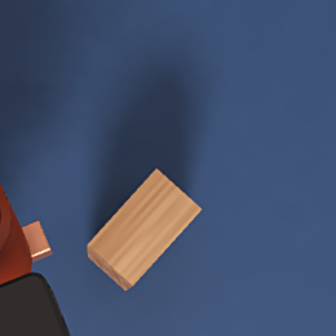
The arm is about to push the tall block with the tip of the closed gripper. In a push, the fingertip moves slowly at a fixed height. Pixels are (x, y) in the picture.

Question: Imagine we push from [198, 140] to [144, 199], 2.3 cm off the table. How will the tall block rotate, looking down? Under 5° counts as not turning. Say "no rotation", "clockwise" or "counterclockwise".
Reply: counterclockwise
